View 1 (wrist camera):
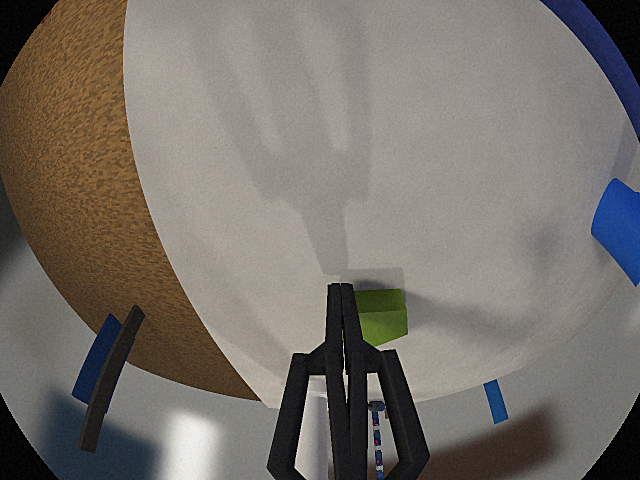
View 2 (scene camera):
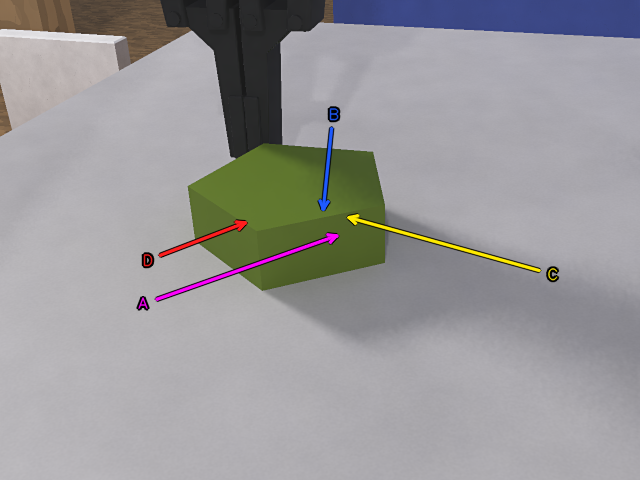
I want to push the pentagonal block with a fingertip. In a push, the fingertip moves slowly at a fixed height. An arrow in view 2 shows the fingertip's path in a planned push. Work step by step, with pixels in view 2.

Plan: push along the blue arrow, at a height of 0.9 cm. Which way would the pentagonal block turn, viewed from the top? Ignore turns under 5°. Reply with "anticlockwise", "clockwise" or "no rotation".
Center of mass: (295, 208)
Path: (331, 128) to (323, 209)
Looking along the push, its line passes 0.9 cm left of the center of mass.
Pushing on the left turns it clockwise.
Answer: clockwise
